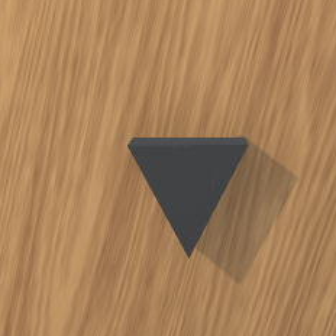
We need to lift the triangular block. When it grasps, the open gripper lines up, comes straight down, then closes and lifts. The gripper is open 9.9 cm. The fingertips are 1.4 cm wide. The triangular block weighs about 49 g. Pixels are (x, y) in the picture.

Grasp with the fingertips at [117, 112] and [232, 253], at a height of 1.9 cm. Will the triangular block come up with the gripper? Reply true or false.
true
